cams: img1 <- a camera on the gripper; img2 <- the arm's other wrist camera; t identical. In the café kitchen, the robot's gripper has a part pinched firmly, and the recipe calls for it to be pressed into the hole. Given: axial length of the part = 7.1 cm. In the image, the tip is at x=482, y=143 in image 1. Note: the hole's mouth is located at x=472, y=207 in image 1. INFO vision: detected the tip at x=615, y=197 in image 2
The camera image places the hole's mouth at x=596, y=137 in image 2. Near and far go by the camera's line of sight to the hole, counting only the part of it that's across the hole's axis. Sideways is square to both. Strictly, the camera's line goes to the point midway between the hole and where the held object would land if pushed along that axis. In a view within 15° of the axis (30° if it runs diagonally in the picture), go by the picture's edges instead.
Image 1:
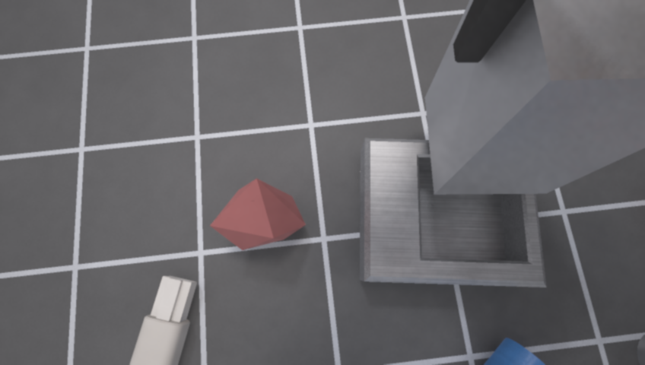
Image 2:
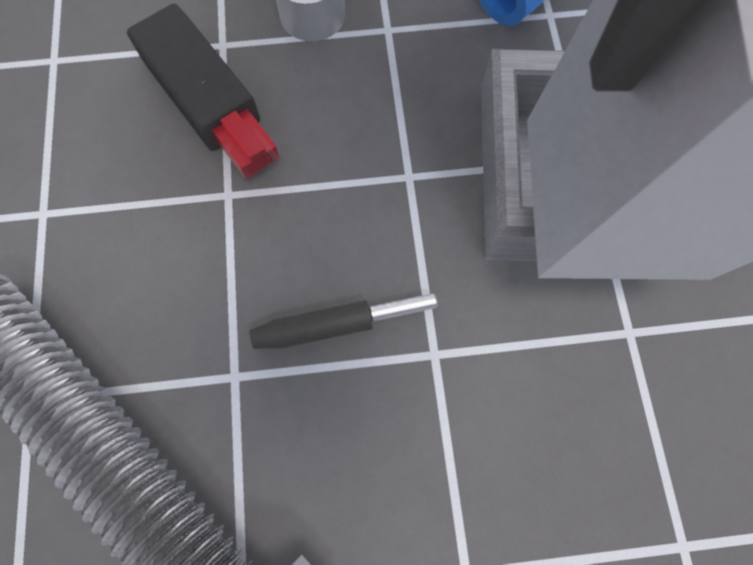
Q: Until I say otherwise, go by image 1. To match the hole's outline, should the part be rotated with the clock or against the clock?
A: with

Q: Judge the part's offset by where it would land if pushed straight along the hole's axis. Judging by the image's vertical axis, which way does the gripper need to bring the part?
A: Down

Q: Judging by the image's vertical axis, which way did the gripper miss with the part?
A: Up

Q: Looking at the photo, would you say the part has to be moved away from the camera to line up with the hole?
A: No

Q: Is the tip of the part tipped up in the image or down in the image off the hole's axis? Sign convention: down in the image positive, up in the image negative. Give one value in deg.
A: 4

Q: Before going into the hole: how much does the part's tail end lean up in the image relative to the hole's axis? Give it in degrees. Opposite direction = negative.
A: 4
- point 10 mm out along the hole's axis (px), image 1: x=484, y=202
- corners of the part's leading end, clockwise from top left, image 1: x=424, y=97, x=527, y=95, x=546, y=193, x=434, y=194
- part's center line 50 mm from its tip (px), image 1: x=567, y=57
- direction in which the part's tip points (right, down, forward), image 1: [0.04, 0.29, 0.96]
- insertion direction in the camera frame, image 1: [0.00, 0.24, 0.97]
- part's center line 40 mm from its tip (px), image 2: x=723, y=100
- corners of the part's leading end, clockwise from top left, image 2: x=527, y=120, x=687, y=123, x=710, y=279, x=538, y=278
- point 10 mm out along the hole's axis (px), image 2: x=611, y=115
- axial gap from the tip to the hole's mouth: 10.2 mm
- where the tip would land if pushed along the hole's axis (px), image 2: x=599, y=215
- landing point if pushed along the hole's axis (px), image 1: x=471, y=152

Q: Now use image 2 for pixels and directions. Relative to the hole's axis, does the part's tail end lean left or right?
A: right
